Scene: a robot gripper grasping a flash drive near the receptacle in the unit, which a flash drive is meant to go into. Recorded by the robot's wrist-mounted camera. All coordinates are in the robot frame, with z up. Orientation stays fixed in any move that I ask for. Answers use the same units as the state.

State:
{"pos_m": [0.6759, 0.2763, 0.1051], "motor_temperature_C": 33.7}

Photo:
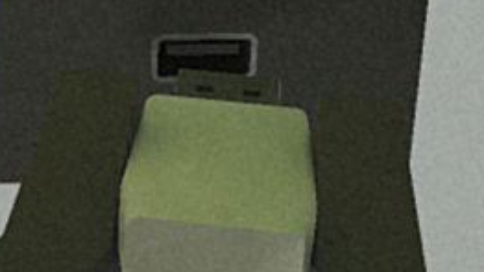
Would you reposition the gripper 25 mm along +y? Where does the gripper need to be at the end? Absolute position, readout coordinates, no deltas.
[0.6759, 0.3013, 0.1051]
